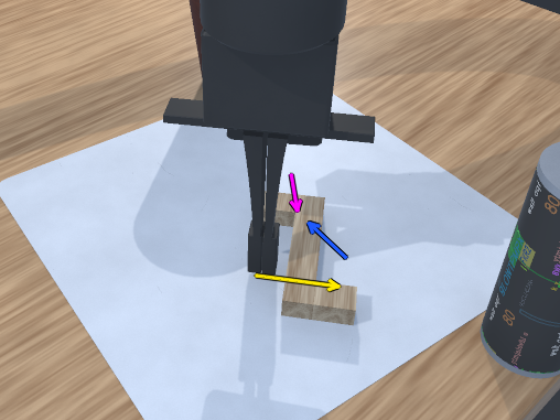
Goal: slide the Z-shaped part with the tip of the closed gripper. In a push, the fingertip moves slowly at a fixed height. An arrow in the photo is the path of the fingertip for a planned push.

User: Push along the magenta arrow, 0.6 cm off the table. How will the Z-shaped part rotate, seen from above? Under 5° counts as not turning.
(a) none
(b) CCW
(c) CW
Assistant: a

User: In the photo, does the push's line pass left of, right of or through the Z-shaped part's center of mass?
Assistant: Through it

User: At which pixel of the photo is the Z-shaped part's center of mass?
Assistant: (304, 252)

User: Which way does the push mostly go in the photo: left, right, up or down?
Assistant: down
